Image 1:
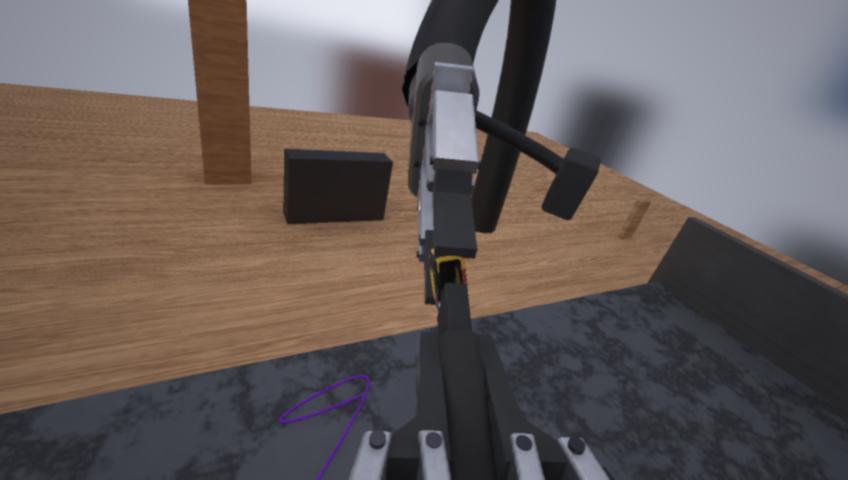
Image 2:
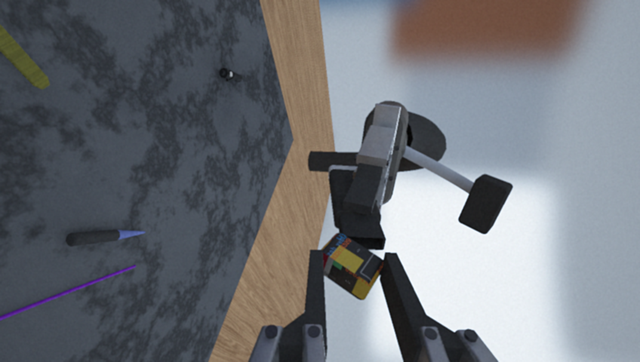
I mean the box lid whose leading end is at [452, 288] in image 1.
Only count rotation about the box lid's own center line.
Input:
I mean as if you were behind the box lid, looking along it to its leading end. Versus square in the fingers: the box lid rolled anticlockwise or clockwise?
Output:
clockwise

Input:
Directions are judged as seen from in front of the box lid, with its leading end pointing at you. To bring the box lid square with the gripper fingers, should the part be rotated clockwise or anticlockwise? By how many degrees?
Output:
clockwise, 10°
